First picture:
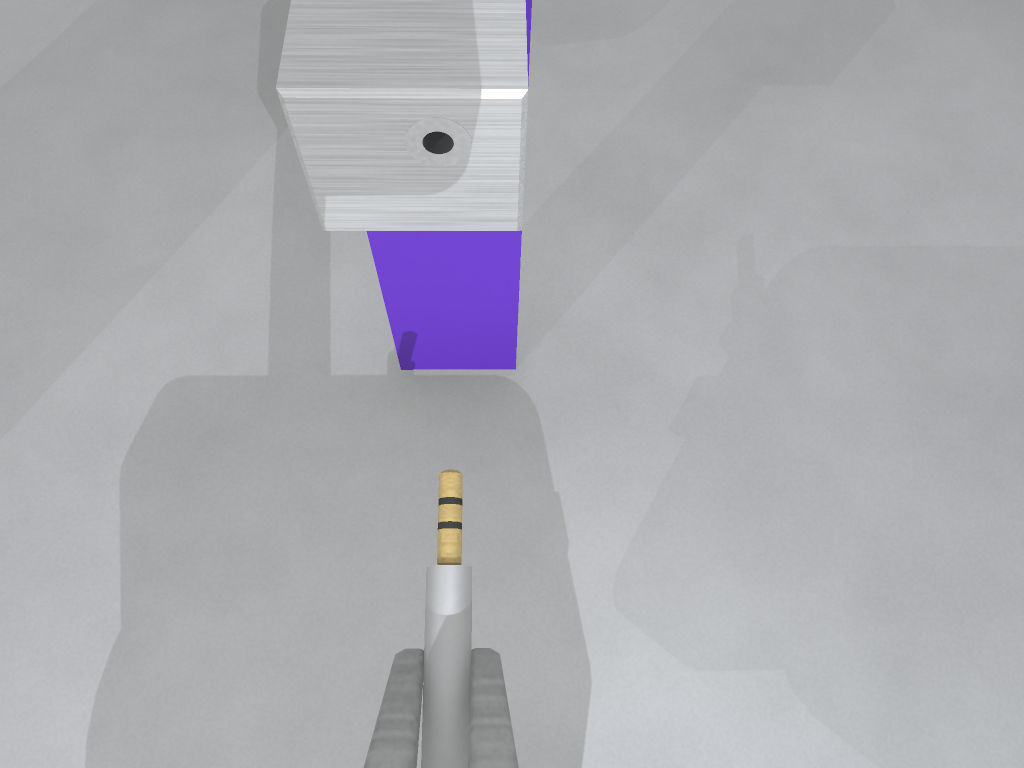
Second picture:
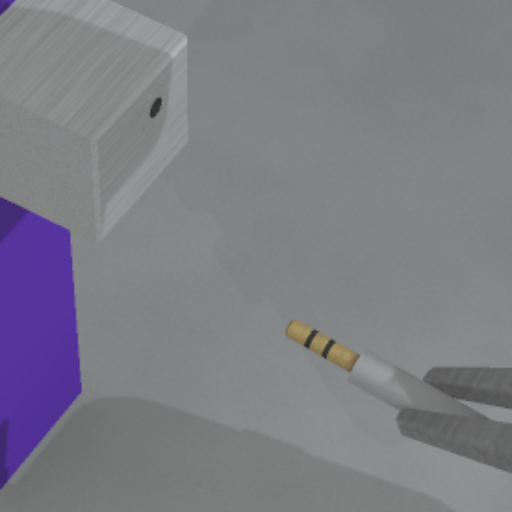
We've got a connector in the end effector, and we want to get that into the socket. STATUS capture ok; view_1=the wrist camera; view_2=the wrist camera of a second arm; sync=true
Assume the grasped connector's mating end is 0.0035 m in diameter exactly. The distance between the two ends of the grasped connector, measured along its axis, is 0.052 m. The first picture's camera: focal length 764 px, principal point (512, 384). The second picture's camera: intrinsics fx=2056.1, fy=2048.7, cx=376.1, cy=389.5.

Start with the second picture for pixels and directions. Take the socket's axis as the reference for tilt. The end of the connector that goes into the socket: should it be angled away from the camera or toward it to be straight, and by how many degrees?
Away from the camera, 5°
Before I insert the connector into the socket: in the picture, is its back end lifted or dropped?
Dropped
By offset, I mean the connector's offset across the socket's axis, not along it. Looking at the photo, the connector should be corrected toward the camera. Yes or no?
Yes
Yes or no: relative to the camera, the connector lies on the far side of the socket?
Yes
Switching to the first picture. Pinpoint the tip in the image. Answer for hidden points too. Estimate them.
(450, 471)
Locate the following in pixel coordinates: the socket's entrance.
(438, 142)
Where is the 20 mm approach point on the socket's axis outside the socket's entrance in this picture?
(432, 284)
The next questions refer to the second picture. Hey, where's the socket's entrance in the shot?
(155, 107)
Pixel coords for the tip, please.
(288, 326)
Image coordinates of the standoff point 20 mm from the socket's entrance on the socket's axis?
(261, 156)
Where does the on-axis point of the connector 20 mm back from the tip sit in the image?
(387, 382)
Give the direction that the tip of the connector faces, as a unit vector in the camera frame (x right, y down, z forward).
[-0.86, -0.49, 0.15]
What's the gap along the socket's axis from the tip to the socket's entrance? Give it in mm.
26.8 mm
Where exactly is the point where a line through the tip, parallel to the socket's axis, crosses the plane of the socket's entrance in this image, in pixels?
(158, 263)
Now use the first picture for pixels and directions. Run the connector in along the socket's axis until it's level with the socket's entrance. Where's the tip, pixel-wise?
(454, 317)
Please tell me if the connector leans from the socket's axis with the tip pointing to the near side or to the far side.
near side
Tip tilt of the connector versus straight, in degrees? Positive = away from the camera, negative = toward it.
-6°
